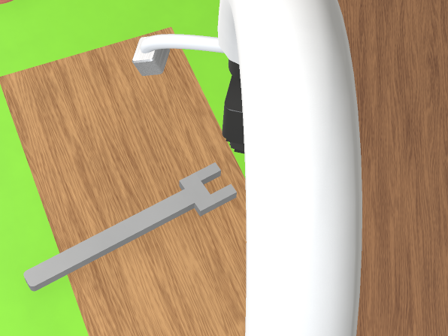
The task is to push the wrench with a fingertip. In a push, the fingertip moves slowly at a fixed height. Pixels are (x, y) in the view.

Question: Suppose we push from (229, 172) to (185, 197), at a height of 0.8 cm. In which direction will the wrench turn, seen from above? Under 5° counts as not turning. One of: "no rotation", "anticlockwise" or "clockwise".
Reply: no rotation
